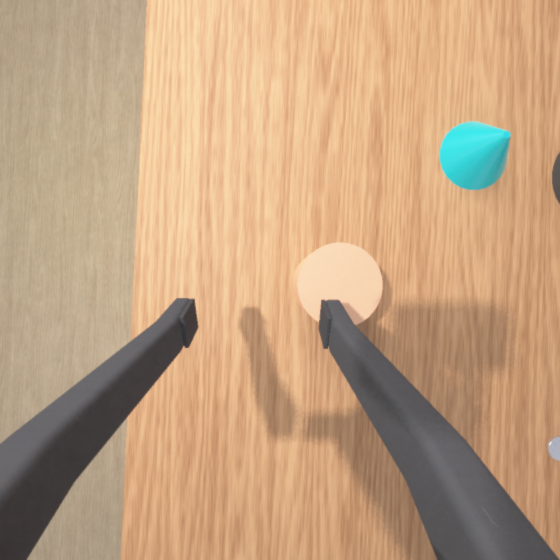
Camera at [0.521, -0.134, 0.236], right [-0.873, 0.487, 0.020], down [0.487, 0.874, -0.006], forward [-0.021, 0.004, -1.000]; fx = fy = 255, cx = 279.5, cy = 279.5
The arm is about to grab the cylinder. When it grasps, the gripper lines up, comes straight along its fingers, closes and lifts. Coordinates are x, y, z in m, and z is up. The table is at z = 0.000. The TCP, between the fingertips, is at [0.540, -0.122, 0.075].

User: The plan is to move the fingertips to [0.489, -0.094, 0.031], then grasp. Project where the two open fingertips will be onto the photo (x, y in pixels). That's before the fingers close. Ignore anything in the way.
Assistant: [286, 304] and [381, 305]

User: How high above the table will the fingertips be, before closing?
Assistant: 0.031 m

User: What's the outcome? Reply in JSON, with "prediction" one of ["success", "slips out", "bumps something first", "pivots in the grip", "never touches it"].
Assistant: {"prediction": "success"}

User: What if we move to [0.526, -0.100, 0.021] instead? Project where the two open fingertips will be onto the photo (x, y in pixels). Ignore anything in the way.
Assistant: [243, 319] and [335, 320]

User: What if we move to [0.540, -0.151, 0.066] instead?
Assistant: [178, 272] and [295, 273]

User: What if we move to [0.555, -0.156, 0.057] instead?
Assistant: [160, 277] and [271, 278]

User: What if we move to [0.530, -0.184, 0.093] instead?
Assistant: [148, 210] and [287, 212]

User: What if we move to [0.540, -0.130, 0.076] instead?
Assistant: [189, 300] and [313, 302]

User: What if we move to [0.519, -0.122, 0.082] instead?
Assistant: [224, 297] and [352, 298]

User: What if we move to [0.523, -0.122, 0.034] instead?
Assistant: [231, 295] and [328, 296]
